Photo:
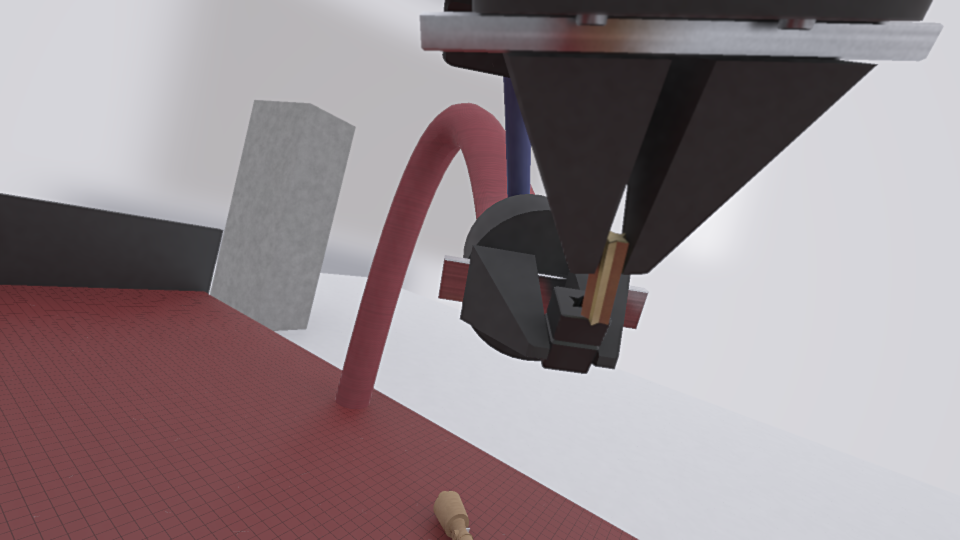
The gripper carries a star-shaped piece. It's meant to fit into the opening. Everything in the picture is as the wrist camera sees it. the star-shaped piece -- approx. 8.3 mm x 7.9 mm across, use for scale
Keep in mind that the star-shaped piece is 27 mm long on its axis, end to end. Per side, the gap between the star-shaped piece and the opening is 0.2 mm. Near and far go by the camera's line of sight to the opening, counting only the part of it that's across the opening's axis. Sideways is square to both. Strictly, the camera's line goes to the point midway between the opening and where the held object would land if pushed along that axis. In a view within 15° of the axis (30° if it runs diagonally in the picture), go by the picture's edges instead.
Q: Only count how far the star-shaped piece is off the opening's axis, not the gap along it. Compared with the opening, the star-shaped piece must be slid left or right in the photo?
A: Left
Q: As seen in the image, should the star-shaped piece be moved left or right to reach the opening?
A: Left
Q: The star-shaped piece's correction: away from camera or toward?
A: Away from the camera.
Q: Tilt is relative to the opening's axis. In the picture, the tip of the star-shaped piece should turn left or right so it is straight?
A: left
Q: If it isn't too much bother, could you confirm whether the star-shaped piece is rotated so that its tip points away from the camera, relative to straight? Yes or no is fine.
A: Yes
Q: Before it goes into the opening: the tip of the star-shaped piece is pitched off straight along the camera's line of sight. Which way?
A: Away from the lens
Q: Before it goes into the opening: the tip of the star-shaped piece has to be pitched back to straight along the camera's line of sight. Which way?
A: Toward the lens
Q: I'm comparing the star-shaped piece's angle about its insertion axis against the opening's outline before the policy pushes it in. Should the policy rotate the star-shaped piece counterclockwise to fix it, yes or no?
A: No.
